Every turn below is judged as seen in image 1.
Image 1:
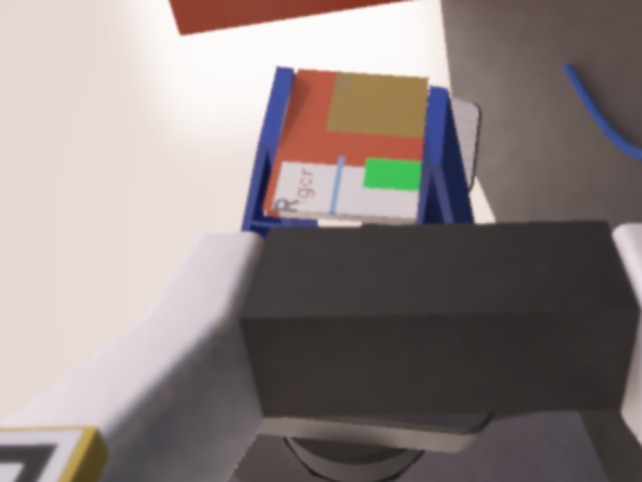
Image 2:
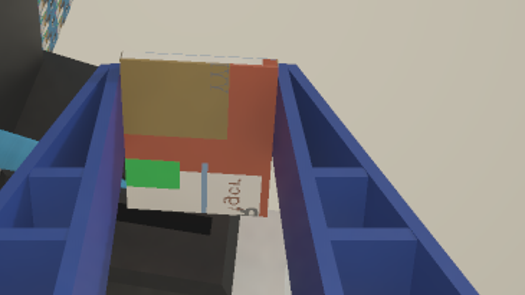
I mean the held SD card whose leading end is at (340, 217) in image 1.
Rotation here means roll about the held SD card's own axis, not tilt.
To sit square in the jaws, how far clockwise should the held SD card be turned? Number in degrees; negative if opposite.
4
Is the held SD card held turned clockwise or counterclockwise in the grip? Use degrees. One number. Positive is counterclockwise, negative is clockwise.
4
